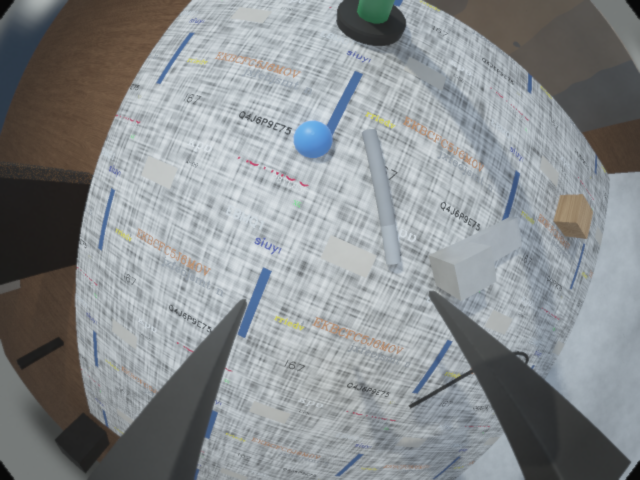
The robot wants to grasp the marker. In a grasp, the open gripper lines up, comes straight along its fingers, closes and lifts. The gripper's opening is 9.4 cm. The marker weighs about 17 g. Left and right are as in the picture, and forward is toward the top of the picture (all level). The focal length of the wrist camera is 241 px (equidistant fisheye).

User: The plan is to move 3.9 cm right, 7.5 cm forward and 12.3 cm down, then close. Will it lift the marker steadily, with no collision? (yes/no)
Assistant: no

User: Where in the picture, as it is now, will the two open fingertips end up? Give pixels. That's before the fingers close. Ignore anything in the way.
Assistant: (320, 182) and (412, 182)

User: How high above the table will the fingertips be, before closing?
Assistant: 1.4 cm

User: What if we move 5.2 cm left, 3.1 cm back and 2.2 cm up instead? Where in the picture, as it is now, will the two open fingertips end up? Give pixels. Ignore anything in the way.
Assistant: (152, 359) and (331, 375)

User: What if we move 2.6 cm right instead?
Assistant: (298, 303) and (468, 289)

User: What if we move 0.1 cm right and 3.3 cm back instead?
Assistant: (254, 356) and (422, 347)

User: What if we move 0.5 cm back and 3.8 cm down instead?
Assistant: (263, 289) and (404, 283)
